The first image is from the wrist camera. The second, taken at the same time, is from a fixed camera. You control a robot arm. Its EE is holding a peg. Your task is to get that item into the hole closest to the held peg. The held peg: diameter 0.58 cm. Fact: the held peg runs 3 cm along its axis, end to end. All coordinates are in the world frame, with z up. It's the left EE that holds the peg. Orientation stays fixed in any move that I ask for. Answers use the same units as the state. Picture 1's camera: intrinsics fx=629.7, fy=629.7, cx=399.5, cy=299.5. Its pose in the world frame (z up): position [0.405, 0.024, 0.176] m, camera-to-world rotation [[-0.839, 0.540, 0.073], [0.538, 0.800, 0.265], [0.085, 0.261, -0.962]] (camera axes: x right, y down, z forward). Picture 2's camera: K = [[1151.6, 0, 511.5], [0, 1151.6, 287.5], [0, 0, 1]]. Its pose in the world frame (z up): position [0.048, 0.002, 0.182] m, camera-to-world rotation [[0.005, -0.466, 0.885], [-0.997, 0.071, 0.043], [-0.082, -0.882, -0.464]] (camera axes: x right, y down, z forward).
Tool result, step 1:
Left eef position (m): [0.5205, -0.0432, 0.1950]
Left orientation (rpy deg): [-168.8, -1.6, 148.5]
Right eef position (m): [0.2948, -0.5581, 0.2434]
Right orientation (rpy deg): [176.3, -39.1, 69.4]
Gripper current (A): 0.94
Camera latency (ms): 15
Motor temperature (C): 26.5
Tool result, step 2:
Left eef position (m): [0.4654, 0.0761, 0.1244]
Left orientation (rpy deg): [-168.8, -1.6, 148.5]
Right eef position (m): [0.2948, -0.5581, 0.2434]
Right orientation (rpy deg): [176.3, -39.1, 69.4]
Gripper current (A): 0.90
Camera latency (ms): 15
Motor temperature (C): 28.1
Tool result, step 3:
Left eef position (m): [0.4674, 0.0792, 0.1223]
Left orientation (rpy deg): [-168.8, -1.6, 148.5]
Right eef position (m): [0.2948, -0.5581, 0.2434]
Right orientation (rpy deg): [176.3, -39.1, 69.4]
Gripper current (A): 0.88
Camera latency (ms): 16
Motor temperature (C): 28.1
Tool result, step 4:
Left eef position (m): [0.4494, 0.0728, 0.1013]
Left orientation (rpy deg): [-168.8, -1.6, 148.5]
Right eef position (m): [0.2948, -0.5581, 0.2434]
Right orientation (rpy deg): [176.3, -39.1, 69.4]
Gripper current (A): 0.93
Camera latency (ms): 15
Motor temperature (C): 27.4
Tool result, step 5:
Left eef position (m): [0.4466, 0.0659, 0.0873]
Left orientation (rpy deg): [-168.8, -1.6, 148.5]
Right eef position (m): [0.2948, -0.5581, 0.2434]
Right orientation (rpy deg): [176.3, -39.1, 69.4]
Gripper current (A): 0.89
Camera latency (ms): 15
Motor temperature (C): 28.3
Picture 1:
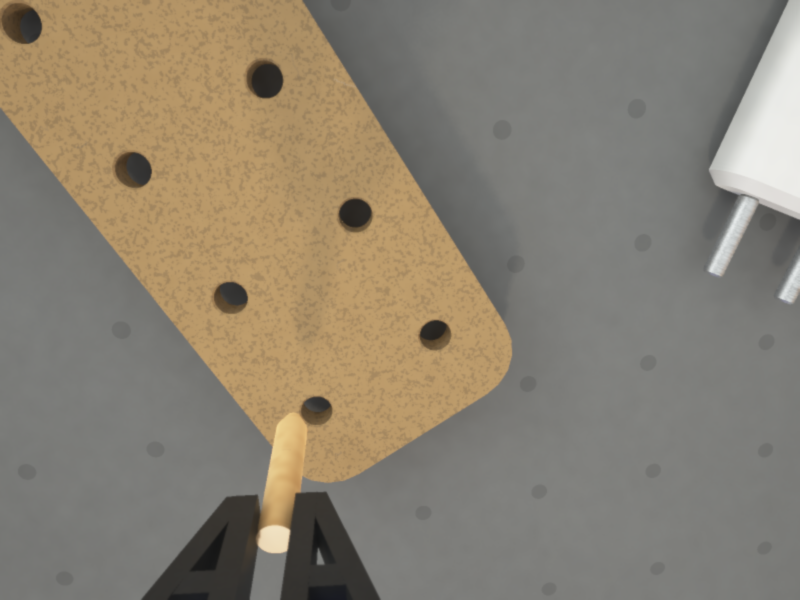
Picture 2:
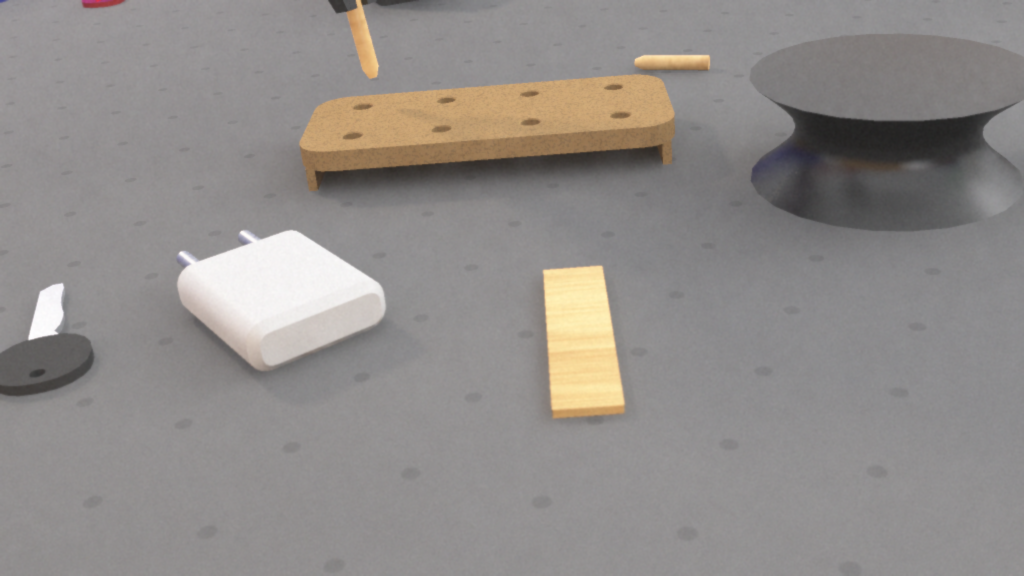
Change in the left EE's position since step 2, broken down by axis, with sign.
[-0.0188, -0.0102, -0.0371]
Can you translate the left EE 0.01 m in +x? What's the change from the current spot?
[0.0100, 0.0000, 0.0000]
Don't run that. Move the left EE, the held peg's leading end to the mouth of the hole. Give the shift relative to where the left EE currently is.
[-0.0015, 0.0049, -0.0099]
